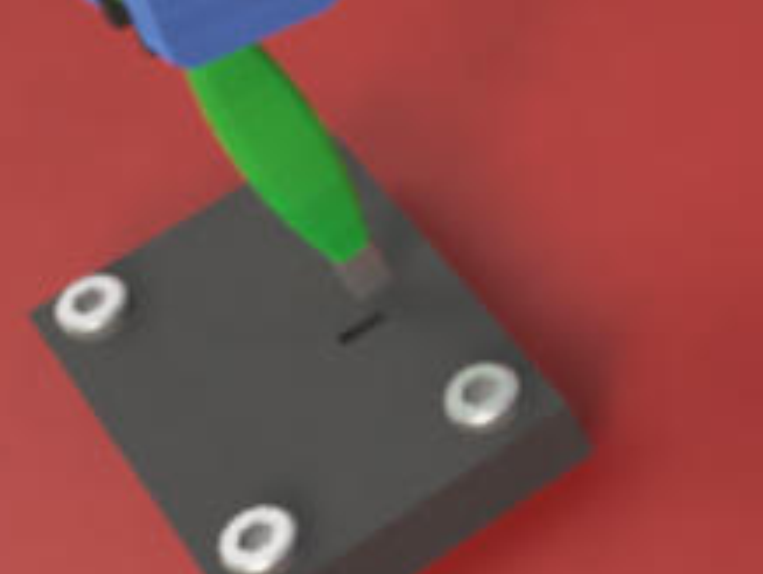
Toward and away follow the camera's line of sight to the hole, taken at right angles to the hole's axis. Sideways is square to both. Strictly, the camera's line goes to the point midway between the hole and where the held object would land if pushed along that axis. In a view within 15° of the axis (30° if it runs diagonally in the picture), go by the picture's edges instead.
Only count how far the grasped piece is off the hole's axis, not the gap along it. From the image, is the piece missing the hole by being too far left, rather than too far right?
No
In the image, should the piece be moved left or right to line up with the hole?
Left
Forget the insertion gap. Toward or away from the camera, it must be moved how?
Toward the camera
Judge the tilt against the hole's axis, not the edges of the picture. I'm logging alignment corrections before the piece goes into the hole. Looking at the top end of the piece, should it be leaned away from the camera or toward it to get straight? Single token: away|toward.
toward
